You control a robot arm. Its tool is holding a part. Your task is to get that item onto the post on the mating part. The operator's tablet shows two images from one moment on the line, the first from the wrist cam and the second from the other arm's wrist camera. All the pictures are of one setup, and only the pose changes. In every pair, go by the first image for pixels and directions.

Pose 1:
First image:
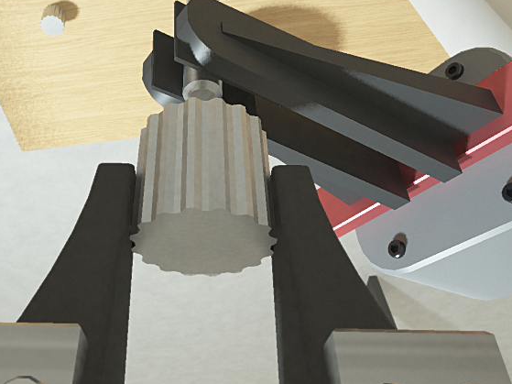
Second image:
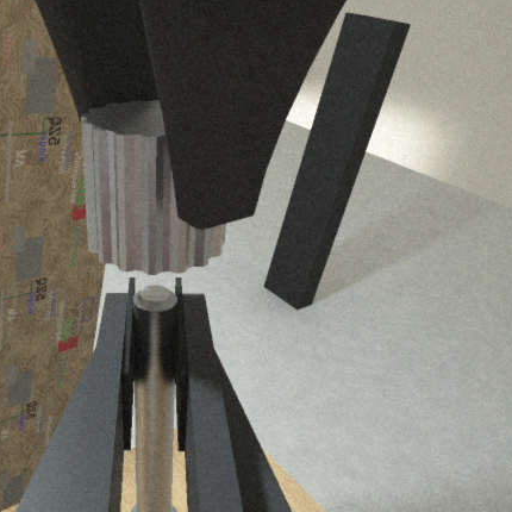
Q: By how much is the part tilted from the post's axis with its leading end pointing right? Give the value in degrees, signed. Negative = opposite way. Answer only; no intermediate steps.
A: 0.0
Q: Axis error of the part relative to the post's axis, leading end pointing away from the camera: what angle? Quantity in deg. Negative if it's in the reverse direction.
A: 0.0
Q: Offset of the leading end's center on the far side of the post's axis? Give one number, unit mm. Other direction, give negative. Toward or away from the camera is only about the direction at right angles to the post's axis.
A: 0.0
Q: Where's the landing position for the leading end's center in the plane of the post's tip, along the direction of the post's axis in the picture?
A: (202, 98)
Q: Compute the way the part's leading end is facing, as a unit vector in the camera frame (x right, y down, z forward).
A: [0.02, -0.77, 0.64]

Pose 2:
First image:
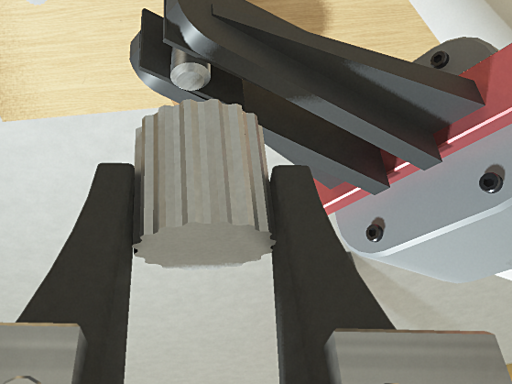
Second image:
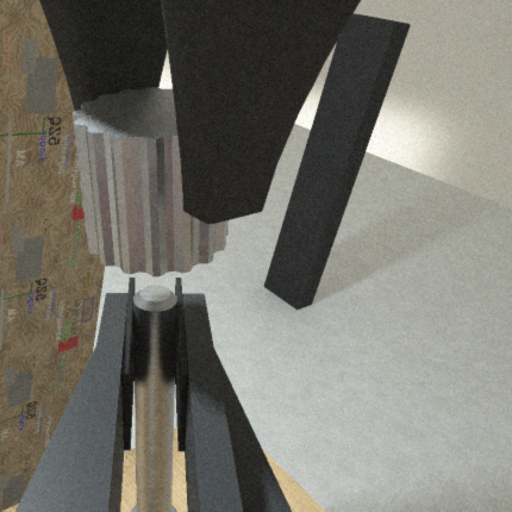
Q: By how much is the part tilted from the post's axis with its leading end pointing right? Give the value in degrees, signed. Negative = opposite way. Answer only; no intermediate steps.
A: -3.1
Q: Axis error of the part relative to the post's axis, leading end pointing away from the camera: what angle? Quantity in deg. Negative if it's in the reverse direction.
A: -4.7
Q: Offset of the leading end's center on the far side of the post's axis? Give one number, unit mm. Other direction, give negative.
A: 0.9
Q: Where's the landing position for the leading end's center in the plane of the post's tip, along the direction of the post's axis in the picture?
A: (199, 84)
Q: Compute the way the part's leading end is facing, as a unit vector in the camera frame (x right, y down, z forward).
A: [-0.03, -0.85, 0.53]

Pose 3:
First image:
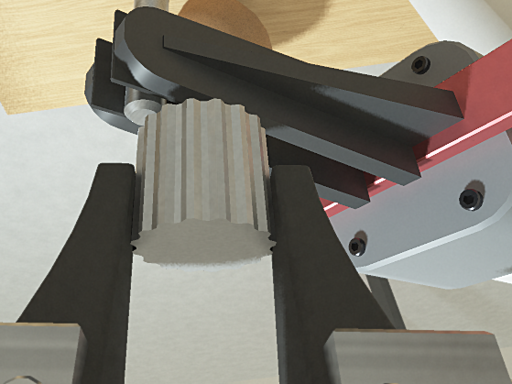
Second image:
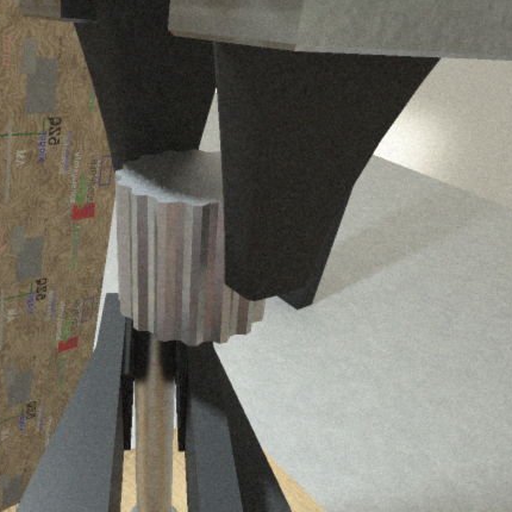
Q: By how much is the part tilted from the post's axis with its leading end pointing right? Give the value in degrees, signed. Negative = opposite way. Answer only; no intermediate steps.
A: 0.0
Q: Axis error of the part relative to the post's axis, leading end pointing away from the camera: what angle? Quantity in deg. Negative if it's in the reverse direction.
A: 0.0
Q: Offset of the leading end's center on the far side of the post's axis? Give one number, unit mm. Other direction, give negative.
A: -0.6
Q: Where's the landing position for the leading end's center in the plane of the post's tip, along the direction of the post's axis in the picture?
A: (201, 116)
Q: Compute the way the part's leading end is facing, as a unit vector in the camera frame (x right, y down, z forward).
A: [0.00, -0.83, 0.56]
